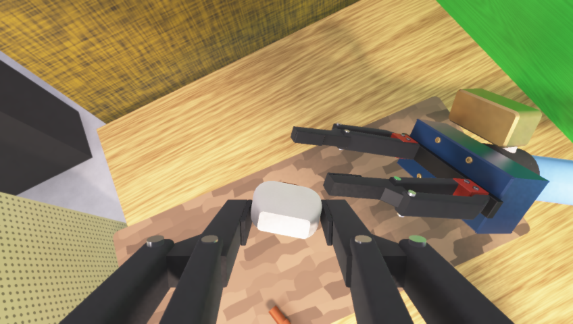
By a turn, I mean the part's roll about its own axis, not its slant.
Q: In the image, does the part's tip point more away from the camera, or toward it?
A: Away
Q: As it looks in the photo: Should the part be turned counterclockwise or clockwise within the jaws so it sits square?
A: Counterclockwise
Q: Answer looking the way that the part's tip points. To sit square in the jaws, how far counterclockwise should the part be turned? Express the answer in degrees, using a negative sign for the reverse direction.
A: 11
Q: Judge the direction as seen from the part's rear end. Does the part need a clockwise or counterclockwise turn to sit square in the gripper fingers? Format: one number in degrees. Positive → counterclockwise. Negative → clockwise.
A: 11
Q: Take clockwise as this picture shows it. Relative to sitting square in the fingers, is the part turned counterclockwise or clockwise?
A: Clockwise
